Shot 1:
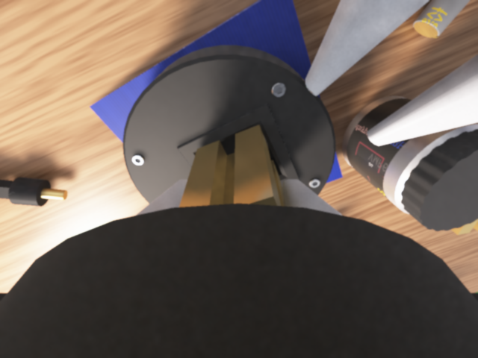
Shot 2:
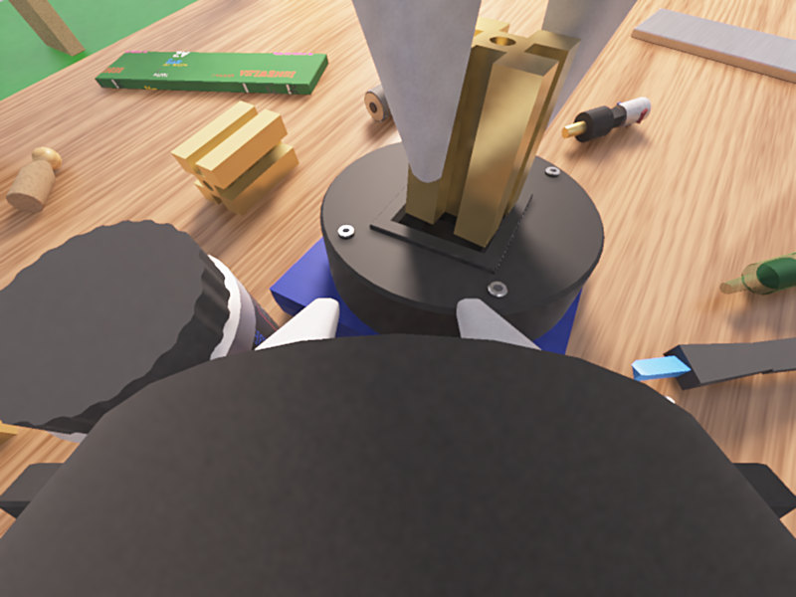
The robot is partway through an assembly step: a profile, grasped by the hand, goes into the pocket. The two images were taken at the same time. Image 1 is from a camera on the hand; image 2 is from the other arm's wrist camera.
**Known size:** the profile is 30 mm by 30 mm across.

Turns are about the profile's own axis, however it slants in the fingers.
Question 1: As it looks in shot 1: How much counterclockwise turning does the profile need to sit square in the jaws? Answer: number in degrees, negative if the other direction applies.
-22

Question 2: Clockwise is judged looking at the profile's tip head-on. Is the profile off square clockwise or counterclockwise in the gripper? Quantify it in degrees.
clockwise, 22 degrees

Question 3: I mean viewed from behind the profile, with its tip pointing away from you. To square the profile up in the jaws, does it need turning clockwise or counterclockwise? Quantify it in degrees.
clockwise, 22 degrees

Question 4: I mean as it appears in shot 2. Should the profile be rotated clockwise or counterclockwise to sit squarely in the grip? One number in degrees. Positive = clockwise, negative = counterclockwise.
+22
